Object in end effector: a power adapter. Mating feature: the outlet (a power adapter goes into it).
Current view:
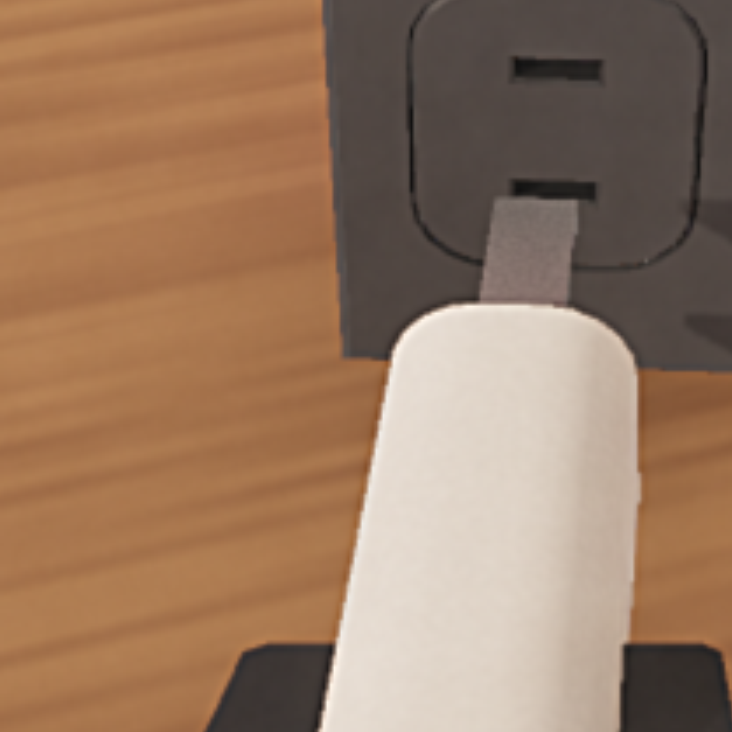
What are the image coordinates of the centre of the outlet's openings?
[555, 134]

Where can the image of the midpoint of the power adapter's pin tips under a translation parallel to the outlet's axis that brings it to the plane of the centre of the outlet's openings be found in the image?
[546, 162]

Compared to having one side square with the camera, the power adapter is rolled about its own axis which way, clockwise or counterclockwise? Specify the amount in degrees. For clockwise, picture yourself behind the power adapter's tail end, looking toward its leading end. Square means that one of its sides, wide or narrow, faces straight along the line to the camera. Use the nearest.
counterclockwise, 7.4°

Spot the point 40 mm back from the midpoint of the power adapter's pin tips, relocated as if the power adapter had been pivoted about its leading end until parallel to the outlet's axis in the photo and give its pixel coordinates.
[512, 672]

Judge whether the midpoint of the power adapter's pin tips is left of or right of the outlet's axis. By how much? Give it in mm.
left, 0.6 mm

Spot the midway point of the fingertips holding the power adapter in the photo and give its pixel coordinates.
[485, 665]

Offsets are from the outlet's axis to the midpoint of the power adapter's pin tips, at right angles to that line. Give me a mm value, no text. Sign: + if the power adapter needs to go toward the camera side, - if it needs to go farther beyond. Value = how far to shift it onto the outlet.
3.1

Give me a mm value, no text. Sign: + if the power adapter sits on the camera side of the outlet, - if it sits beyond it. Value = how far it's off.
-3.1

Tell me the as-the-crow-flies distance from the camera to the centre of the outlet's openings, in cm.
19.3 cm

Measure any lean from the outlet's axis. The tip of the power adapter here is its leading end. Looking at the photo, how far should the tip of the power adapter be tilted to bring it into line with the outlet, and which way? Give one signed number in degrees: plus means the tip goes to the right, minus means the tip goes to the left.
-2.2°

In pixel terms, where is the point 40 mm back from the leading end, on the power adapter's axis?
[489, 661]

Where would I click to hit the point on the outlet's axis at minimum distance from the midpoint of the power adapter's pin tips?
[549, 237]

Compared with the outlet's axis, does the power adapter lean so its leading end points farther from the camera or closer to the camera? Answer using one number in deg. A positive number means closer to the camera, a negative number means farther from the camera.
-1.4

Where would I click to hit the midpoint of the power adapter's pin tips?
[539, 266]

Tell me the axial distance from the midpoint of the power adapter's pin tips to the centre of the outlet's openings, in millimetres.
12.9 mm

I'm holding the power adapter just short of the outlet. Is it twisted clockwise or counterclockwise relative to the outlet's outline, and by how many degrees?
Counterclockwise, 2.8 degrees.

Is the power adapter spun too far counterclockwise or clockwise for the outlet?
Counterclockwise
